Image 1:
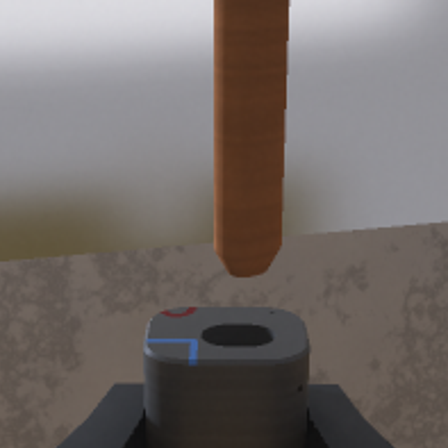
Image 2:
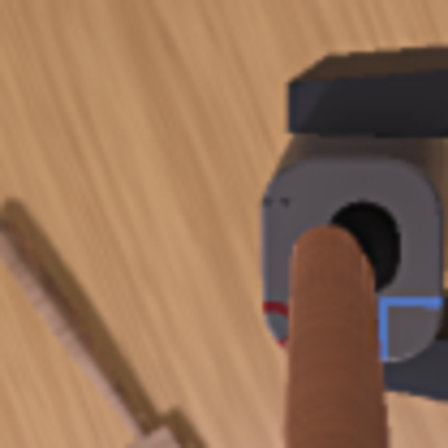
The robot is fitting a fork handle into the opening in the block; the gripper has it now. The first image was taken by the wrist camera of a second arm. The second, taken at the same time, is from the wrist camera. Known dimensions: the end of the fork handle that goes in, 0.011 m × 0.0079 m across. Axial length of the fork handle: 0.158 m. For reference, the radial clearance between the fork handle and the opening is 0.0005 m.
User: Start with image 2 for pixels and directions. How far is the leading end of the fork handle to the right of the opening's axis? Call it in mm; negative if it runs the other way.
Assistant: -3
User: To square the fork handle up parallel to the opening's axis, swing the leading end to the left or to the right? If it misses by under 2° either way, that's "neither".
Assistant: Right
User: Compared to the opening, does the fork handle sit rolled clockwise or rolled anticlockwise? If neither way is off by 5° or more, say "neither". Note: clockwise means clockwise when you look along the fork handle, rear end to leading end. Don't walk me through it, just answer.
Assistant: Anticlockwise
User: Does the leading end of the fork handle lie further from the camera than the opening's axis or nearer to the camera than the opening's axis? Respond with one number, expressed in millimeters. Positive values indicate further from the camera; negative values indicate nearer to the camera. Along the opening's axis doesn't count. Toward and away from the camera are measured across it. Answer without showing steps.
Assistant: -1
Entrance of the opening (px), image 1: (238, 335)
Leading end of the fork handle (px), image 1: (247, 270)
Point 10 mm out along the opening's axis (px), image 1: (239, 276)
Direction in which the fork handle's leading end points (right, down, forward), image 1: [-0.01, 0.88, 0.47]
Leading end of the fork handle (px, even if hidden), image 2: (332, 259)
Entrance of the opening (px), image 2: (363, 247)
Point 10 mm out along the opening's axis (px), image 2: (357, 271)
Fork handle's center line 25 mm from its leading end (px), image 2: (334, 326)
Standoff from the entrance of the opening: 10 mm
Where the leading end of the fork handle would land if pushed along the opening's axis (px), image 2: (339, 236)
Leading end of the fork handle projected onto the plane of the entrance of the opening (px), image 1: (246, 328)
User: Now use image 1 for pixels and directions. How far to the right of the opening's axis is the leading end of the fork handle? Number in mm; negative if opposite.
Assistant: 1
